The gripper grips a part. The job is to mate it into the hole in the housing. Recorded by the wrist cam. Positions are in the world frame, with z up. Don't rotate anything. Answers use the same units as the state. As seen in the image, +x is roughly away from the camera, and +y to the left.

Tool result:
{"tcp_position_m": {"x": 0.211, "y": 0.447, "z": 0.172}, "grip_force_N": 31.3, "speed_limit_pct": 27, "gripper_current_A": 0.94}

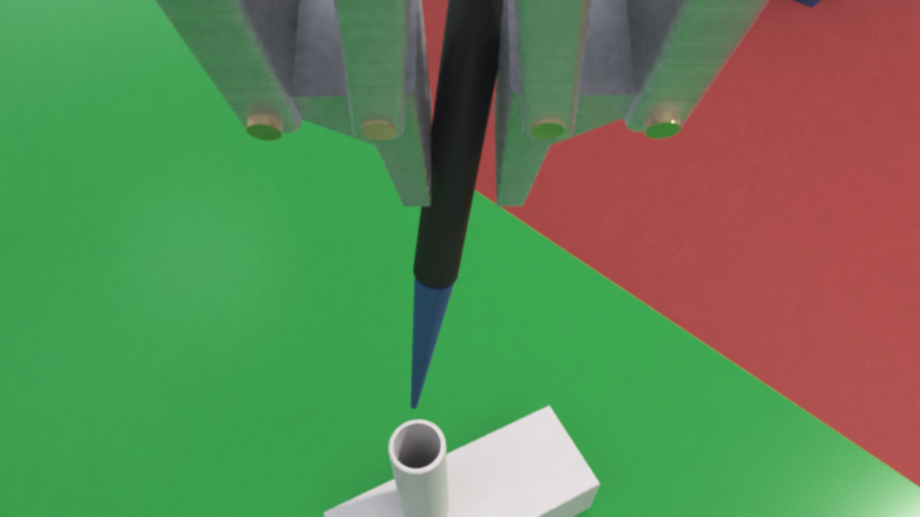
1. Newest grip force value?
31.3 N
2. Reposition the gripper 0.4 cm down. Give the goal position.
{"x": 0.211, "y": 0.447, "z": 0.168}
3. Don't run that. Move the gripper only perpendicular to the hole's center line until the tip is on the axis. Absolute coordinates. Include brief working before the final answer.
Now at {"x": 0.211, "y": 0.447, "z": 0.172}
Move by {"x": -0.003, "y": 0.000, "z": 0.000}
x: 0.211 - 0.003 = 0.208
y: 0.447 + 0.000 = 0.447
z: 0.172 + 0.000 = 0.172
=> {"x": 0.208, "y": 0.447, "z": 0.172}
